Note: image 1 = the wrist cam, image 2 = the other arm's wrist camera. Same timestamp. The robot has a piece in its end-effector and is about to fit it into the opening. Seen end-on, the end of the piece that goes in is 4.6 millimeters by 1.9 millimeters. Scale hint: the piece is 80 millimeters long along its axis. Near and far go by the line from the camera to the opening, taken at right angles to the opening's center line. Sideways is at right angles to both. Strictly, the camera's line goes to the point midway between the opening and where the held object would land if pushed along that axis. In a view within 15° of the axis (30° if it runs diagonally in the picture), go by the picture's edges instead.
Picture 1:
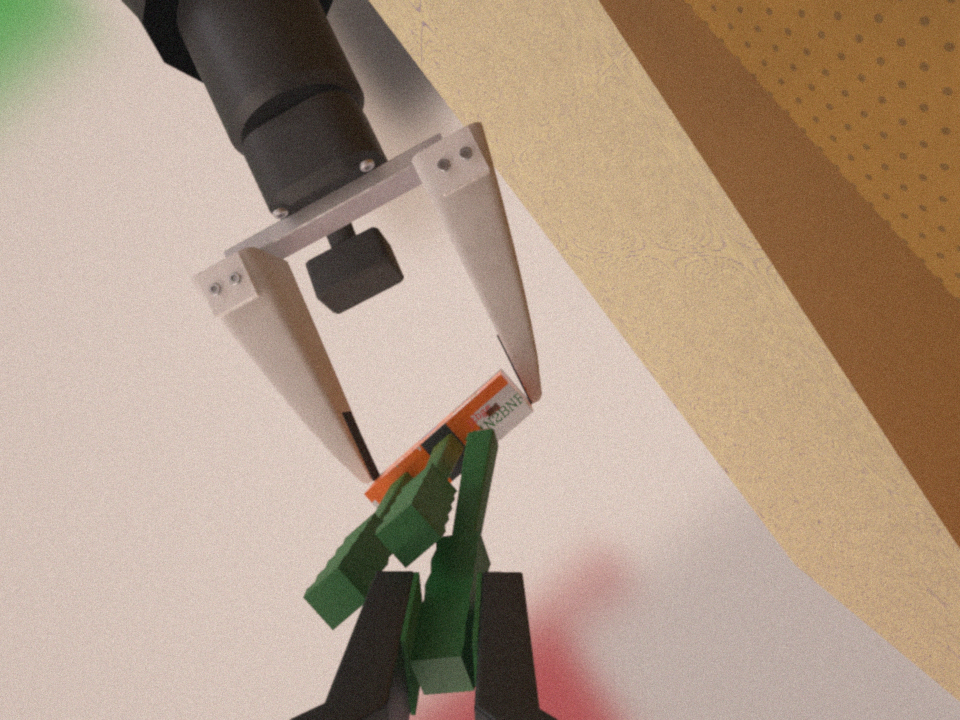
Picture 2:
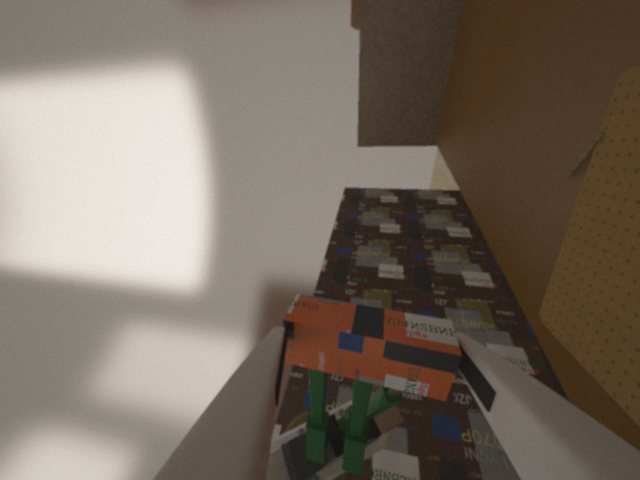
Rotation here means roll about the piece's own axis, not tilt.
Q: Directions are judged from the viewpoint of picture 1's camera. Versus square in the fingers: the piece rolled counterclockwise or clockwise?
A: counterclockwise
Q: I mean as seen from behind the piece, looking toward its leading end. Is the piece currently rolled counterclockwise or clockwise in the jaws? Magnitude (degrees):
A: counterclockwise, 12°
